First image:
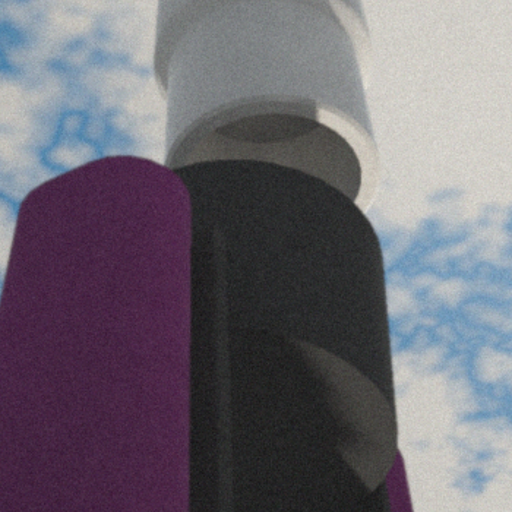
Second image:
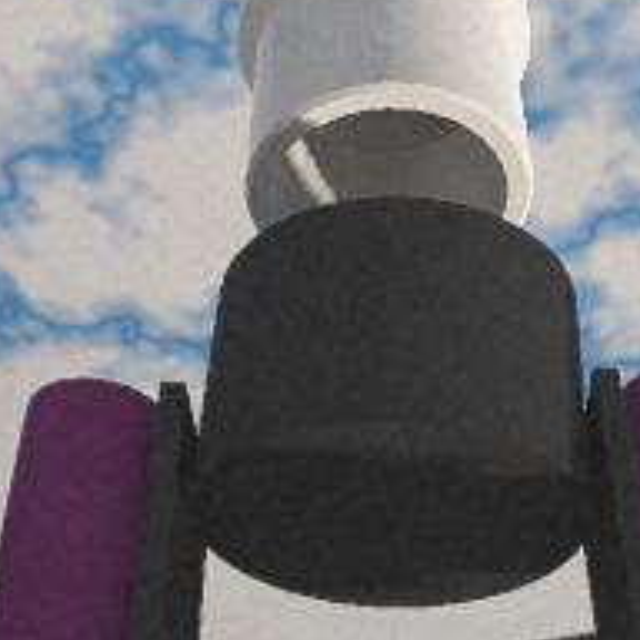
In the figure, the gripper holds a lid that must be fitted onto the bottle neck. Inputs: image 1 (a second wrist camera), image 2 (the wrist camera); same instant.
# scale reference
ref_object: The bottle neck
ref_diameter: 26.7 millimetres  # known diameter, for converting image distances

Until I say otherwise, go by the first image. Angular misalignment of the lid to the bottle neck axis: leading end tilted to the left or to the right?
right
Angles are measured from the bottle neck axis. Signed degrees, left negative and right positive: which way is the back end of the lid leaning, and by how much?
-4.8°
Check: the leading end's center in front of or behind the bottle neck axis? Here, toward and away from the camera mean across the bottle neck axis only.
behind
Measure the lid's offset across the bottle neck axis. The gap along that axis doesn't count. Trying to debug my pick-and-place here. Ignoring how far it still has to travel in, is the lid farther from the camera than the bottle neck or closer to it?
Farther
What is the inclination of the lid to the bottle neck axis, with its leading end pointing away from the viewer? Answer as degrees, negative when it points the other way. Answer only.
1.2
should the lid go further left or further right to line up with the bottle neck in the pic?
further right
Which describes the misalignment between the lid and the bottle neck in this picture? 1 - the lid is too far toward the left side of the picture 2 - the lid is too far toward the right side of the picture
1
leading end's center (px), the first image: (243, 260)
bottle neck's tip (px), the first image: (272, 181)
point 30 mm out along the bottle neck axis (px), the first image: (289, 407)
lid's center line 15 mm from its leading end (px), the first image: (235, 375)
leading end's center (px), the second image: (397, 313)
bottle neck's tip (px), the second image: (389, 199)
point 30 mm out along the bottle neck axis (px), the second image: (399, 471)
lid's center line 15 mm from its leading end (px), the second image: (392, 458)
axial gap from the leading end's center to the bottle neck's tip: 10 mm
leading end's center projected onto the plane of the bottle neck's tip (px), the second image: (394, 233)
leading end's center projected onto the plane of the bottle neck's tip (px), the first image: (240, 196)
